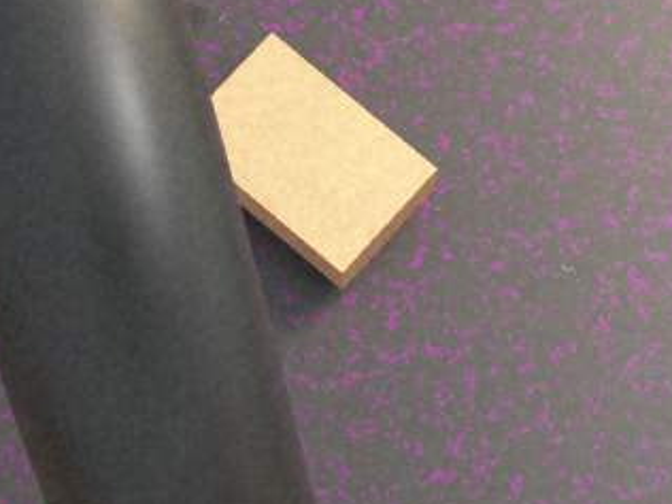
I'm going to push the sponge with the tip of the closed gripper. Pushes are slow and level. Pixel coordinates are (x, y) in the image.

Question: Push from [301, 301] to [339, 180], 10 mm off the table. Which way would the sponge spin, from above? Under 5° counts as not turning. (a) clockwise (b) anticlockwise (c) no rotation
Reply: b
